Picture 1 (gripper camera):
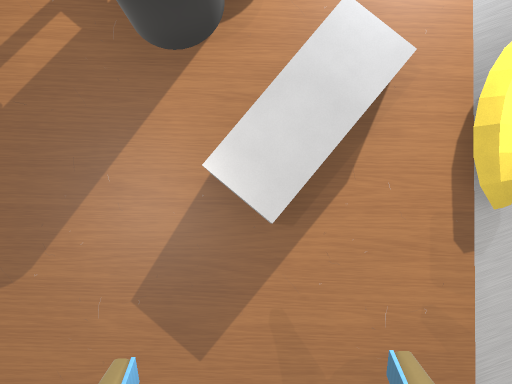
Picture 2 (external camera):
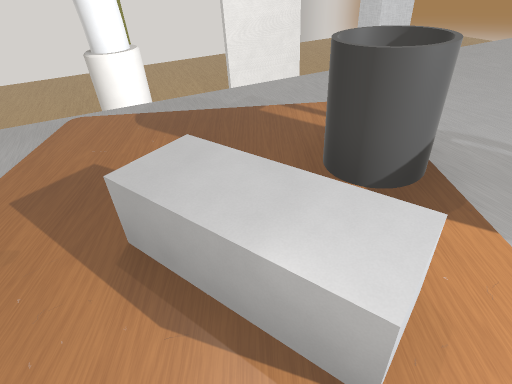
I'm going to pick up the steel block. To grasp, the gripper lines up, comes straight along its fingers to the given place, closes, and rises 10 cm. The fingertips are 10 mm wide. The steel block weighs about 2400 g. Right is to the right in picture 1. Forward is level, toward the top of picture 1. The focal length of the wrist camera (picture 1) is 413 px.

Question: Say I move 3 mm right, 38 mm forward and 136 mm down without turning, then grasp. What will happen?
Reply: The fingers miss it, and close on air.

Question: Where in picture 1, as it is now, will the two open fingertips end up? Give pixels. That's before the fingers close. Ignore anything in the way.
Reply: [203, 234] and [324, 231]
